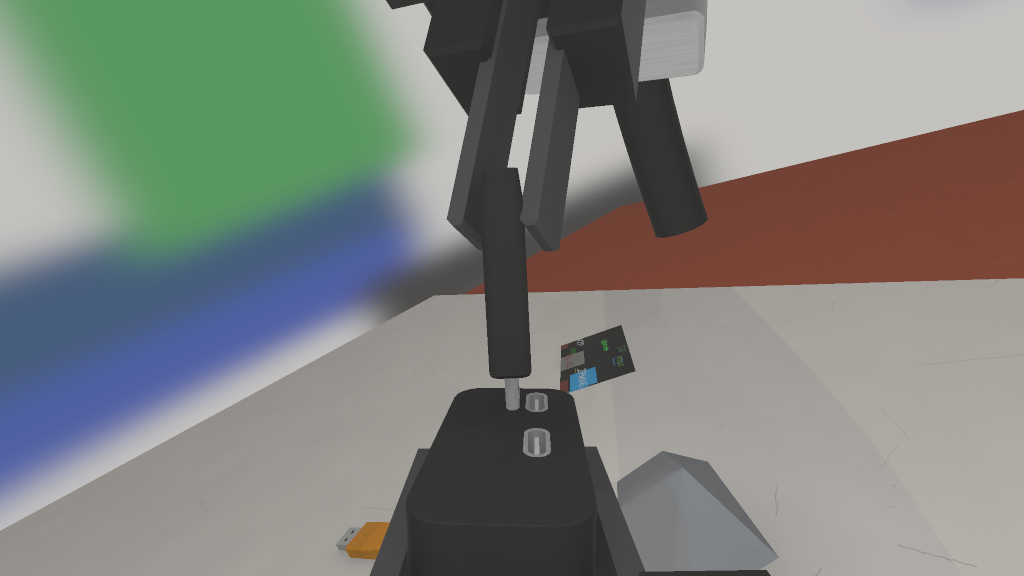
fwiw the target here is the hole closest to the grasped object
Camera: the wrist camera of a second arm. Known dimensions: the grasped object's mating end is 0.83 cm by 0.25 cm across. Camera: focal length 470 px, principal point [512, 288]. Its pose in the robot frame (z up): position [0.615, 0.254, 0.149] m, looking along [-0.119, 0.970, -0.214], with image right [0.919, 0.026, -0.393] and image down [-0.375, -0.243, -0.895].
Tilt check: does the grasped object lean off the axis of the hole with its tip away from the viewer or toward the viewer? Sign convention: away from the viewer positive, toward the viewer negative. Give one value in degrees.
-1
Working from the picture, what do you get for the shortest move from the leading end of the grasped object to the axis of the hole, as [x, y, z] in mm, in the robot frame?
[4.1, 1.3, -1.9]
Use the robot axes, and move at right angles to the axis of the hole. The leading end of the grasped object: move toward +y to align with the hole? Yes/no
Yes
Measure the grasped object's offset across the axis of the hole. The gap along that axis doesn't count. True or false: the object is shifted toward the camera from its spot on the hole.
True
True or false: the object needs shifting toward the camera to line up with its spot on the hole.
False
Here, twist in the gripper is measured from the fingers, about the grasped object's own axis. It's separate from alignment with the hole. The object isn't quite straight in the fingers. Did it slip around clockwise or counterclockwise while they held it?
It slipped around counterclockwise, 21 degrees.
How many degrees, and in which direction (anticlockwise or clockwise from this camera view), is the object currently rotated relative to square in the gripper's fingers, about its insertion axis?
21°, anticlockwise
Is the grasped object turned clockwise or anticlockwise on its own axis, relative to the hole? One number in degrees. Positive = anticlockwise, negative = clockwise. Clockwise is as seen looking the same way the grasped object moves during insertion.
2
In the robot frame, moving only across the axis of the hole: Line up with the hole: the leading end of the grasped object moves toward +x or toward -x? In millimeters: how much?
4.1 mm +x
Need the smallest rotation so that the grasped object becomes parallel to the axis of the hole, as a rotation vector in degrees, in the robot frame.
[1, 2, -1]
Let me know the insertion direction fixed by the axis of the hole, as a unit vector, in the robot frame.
[-0.38, -0.12, -0.92]
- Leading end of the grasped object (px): [513, 403]
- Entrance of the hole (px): [536, 401]
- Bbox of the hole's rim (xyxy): [529, 394, 544, 410]
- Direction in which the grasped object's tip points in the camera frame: [0.05, 0.99, 0.11]
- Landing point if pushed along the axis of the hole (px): [513, 404]
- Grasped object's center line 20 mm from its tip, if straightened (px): [512, 299]
